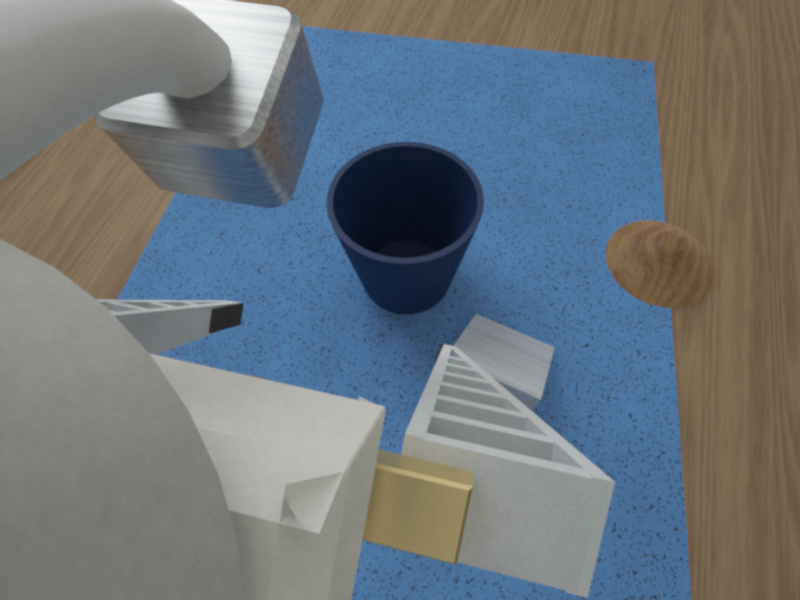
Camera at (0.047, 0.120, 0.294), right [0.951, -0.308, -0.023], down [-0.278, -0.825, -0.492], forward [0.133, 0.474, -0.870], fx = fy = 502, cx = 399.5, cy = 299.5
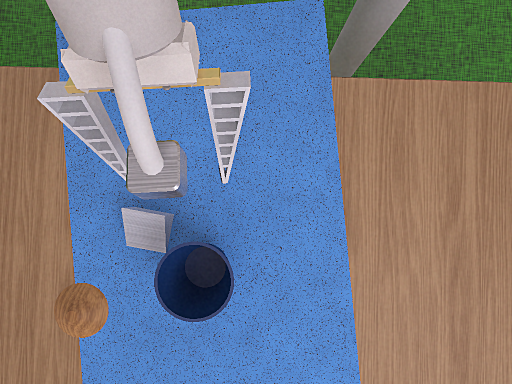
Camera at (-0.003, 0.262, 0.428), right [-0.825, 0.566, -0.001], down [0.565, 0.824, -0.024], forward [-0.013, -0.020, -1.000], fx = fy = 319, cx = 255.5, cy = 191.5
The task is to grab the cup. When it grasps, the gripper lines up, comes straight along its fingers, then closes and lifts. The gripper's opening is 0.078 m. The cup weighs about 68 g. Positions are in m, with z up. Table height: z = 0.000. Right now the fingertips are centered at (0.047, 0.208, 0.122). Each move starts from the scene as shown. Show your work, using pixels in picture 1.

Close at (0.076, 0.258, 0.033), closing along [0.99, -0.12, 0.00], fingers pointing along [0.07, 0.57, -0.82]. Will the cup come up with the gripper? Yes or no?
Open fingertips: (318, 323) and (448, 299)
Their height above the table: 0.033 m
Way in: clear.
Between the pads: nothing. They close 0.003 m to the side of it.
Answer: No

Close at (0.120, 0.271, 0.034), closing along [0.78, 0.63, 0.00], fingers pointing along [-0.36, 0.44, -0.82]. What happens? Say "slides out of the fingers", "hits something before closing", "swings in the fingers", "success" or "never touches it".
Open fingertips: (412, 320) and (477, 229)
Their height above the table: 0.034 m
Way in: clear.
The fingers overlap it by 0.018 m from their tips.
They meet a corner or a slope.
That's too steep for friction to hold.
Answer: slides out of the fingers
